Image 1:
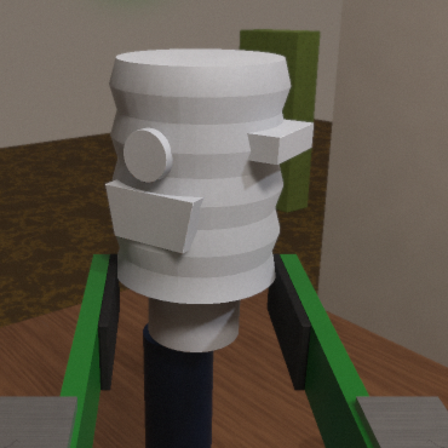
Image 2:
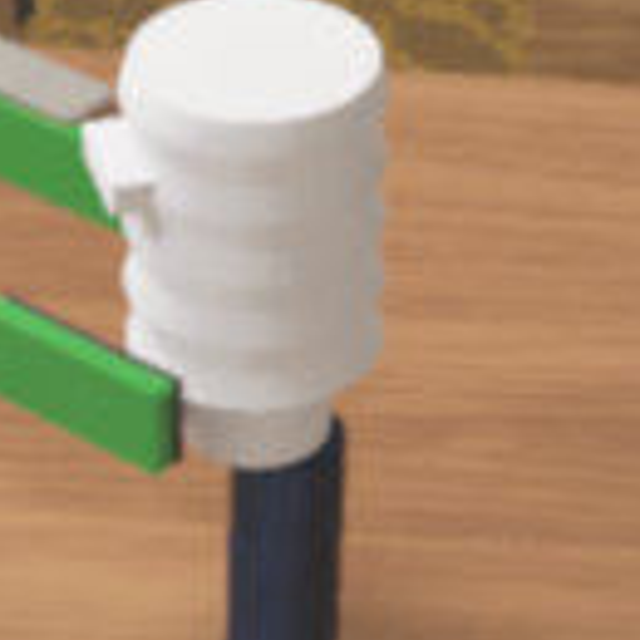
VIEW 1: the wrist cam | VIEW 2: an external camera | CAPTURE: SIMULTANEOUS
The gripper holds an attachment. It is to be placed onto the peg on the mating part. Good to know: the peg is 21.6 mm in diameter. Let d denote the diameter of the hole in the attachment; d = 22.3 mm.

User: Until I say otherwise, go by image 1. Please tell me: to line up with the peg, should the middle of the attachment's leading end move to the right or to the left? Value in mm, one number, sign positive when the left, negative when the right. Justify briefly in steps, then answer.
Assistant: Lower end at (193, 329), peg at (178, 330)
Gap along the axis ≈ 2.9 mm
Pushed straight on, it lands at (193, 337)
Its miss has a component of 15.0 px to the right
Scale that way ≈ 3.33 px/mm
Offset = 15.0 / 3.33 = 4.5 mm
Final answer: 4.5
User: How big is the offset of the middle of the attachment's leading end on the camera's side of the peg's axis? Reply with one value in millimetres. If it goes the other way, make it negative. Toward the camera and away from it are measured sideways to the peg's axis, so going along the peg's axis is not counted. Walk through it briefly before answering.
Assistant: Image 1: lower end at (193, 329), peg at (178, 330)
Image 2: lower end at (256, 423), peg at (289, 434)
Let g be the gap along the axis, d the offset away from image 1's camera, and s the offset to the right in image 1
s ≈ 4.5 mm
In image 1 it looks 0.6 mm out along the axis: 0.88 g + 0.48 d - 0.01 s = 0.6
In image 2 it looks 1.8 mm out along the axis: 0.79 g - 0.4 d - 0.46 s = 1.8
Solving: g = 2.9 mm, d = -4.0 mm
Final answer: 4.0
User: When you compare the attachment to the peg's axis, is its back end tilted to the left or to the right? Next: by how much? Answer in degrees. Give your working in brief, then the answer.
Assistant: Lower end at (193, 329)
50 mm back along its center line: (197, 164)
If it were straight, that would be at (194, 163)
The difference has a component of 2.4 px to the right
At about 3.75 px/mm, that's 2.4 / 3.75 = 0.6 mm
Its back end leans asin(0.6 / 50) = 1° that way, so its lower end points to the left
Final answer: right, 1°
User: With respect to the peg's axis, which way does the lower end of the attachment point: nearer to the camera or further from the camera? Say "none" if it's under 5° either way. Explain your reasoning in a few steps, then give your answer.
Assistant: If it were straight, the attachment would be seen about 62° from end-on
It's seen about 60° from end-on
Its back end leans 62 - 60 = 2° nearer to the camera, so its lower end points further from the camera
Final answer: none
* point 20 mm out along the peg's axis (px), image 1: (178, 270)
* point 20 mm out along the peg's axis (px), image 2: (292, 345)
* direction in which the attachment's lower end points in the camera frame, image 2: [-0.04, 0.84, 0.55]
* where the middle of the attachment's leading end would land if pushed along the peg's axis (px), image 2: (256, 436)
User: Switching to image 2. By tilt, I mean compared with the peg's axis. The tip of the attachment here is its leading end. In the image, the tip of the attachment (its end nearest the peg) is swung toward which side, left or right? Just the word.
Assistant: right
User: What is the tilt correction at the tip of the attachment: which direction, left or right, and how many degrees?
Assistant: Left, 2°
